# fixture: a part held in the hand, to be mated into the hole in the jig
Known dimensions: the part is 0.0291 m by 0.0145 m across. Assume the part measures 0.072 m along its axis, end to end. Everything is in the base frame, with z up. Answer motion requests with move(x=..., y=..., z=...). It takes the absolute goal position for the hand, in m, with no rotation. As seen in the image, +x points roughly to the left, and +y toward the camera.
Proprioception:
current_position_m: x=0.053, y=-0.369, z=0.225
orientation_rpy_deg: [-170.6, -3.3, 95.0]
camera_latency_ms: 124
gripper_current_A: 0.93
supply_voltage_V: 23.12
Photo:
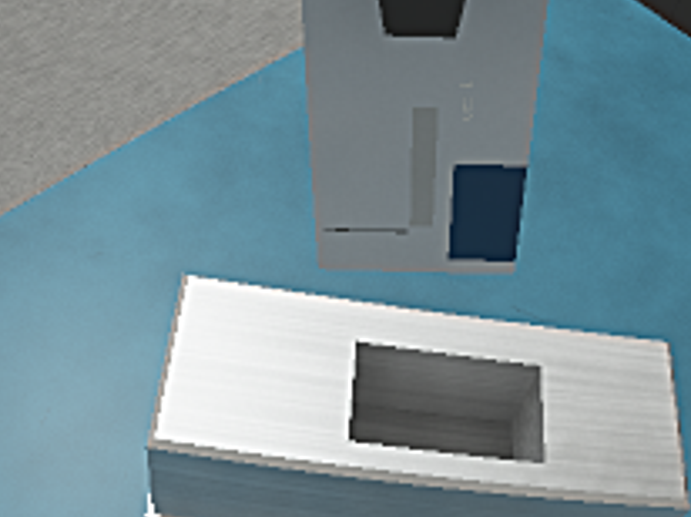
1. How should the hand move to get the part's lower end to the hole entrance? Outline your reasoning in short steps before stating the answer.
Now at x=0.053, y=-0.369, z=0.225
Move by x=-0.014, y=0.000, z=-0.044
x: 0.053 - 0.014 = 0.039
y: -0.369 + 0.000 = -0.369
z: 0.225 - 0.044 = 0.181
Final answer: move(x=0.039, y=-0.369, z=0.181)
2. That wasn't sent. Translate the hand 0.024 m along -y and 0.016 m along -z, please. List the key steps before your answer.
Now at x=0.053, y=-0.369, z=0.225
Move by x=0.000, y=-0.024, z=-0.016
x: 0.053 + 0.000 = 0.053
y: -0.369 - 0.024 = -0.393
z: 0.225 - 0.016 = 0.209
Final answer: move(x=0.053, y=-0.393, z=0.209)
